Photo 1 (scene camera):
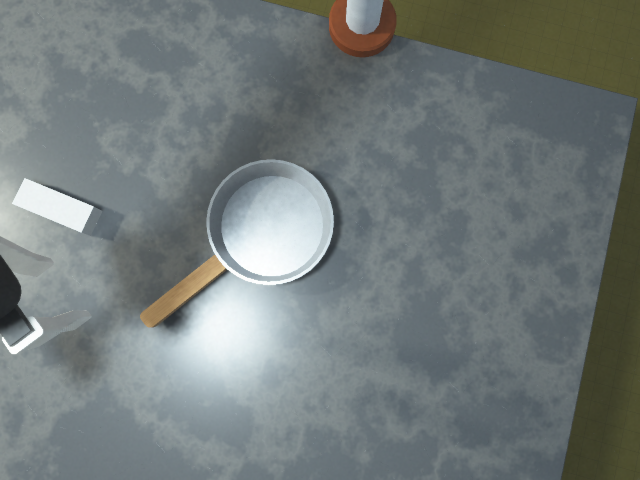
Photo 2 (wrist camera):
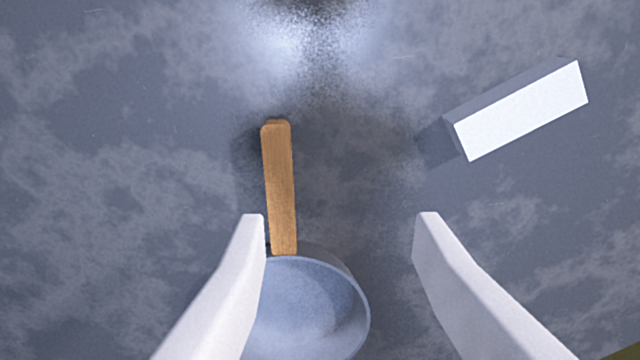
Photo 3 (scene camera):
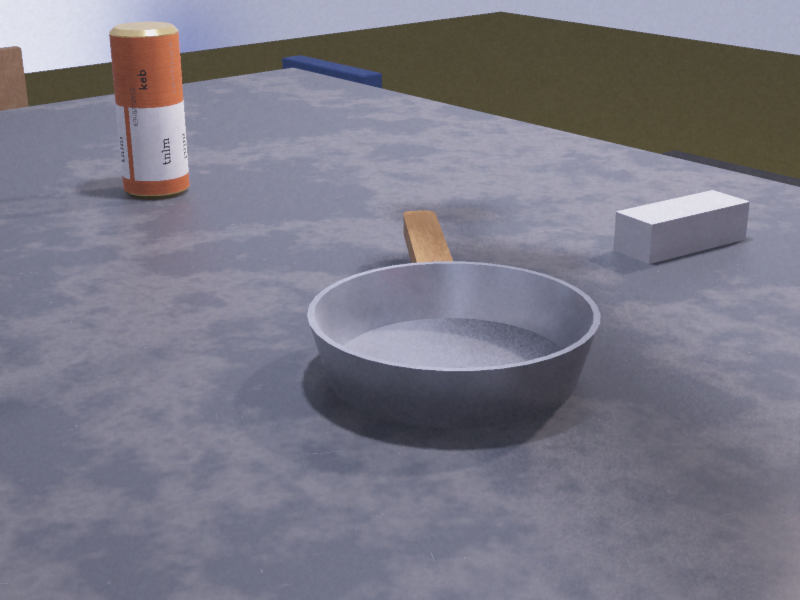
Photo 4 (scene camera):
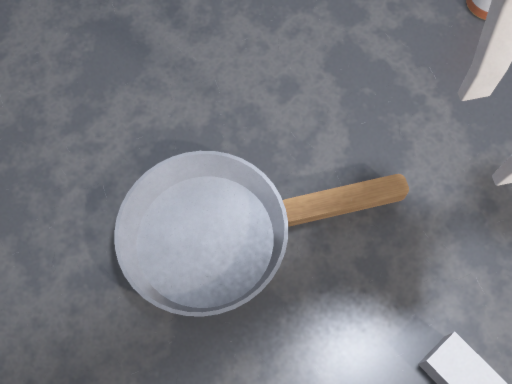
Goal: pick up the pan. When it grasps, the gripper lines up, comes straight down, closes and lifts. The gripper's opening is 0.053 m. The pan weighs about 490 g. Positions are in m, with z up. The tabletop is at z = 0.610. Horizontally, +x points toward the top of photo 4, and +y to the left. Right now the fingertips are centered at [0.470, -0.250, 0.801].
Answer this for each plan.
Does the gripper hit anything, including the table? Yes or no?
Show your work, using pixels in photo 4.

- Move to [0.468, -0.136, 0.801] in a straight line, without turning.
Path of the gripper's tip: [491, 133] to [309, 138]
Height above the table: 0.191 m to 0.191 m
Nothing is in the way.
Answer: No
